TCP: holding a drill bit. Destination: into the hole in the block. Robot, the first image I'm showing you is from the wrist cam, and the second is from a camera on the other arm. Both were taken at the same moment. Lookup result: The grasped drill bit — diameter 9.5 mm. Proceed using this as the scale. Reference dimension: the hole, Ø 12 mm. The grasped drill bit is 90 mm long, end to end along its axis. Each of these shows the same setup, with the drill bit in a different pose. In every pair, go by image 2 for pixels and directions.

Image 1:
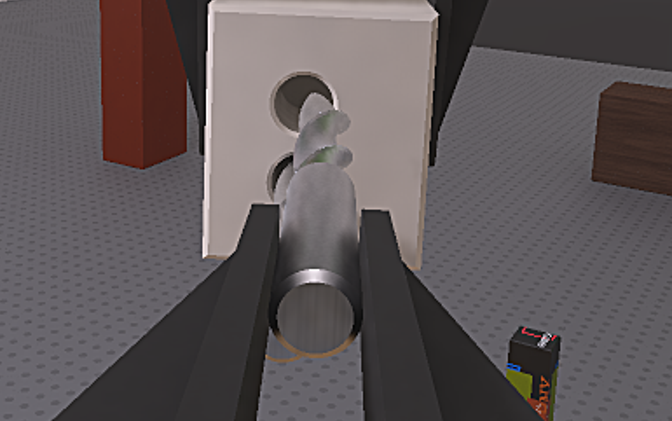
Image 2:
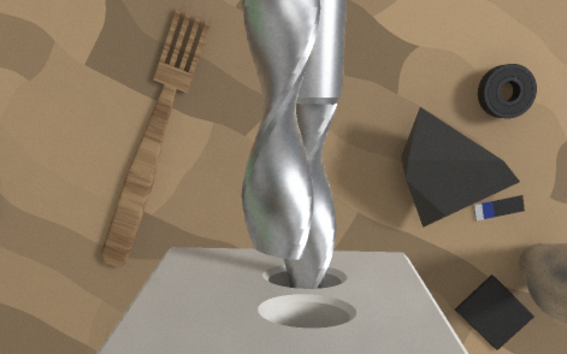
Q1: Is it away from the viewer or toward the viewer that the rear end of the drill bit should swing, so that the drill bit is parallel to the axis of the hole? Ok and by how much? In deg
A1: 0 deg
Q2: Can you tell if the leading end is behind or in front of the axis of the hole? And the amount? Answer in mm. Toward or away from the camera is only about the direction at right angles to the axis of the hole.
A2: in front, 0.4 mm

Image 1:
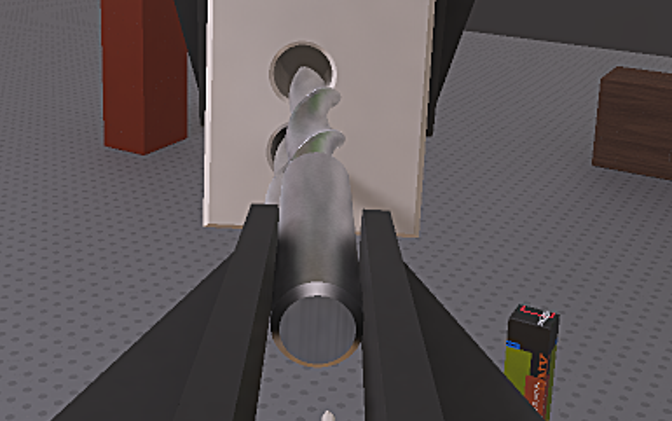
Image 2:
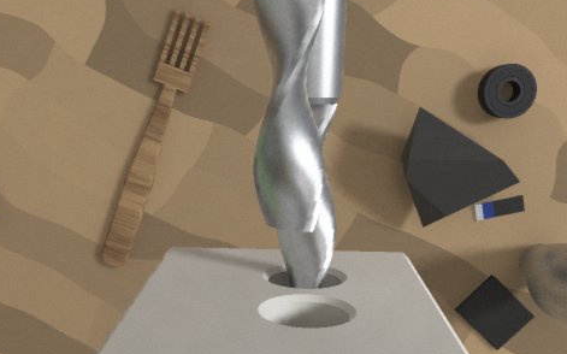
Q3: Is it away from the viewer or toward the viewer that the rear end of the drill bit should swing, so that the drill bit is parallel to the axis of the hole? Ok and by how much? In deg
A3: toward, 3 deg
